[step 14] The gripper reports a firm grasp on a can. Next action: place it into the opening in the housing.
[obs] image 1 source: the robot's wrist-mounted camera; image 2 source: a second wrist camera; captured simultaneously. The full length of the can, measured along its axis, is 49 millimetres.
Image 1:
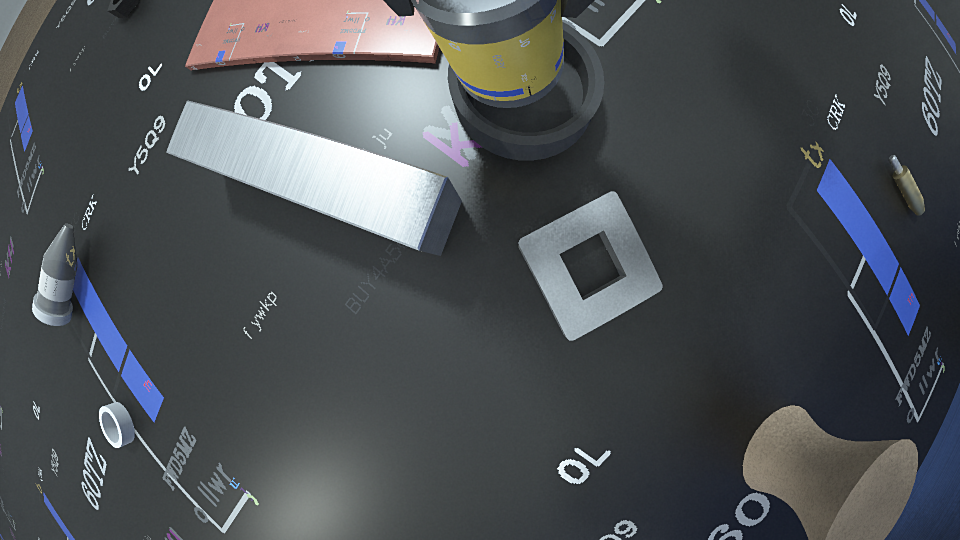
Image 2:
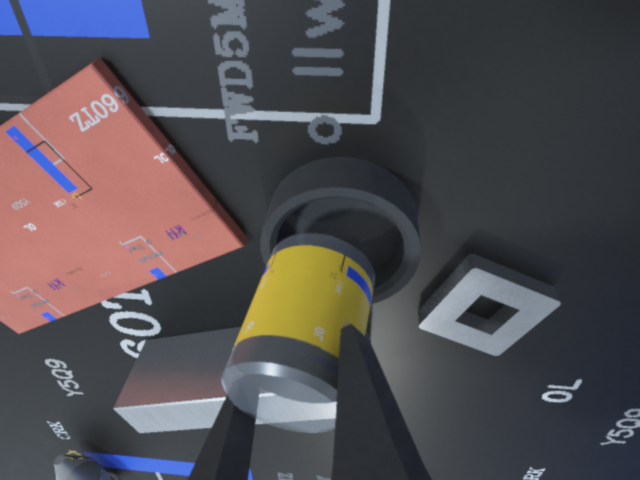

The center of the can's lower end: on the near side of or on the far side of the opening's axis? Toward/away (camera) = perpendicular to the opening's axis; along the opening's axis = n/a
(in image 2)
far side
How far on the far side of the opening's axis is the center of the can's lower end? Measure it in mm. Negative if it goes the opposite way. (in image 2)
2.9
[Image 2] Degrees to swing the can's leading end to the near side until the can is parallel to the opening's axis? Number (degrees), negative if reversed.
-6
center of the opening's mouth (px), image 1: (526, 72)
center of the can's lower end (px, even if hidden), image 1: (510, 63)
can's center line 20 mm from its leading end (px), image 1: (500, 30)
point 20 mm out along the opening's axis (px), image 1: (530, 41)
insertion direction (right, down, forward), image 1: [0.06, 0.00, 1.00]
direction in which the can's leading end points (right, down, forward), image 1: [0.21, 0.01, 0.98]
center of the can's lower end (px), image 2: (323, 267)
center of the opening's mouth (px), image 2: (339, 254)
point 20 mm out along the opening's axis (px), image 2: (334, 297)
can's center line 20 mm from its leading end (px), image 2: (309, 315)
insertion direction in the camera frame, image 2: [0.10, -0.64, 0.76]
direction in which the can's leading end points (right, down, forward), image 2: [0.23, -0.69, 0.68]
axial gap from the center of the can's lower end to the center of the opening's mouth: 4.2 mm
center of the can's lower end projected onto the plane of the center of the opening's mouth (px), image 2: (324, 258)
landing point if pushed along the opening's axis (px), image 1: (510, 69)
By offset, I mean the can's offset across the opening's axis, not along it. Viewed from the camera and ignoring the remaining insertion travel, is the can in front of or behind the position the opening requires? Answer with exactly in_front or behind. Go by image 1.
behind
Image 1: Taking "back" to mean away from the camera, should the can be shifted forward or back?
forward
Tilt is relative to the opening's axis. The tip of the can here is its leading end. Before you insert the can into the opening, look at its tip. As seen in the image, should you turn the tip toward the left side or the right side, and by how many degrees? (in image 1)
The left side, 9 degrees
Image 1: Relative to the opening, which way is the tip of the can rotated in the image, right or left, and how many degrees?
Right, 9 degrees
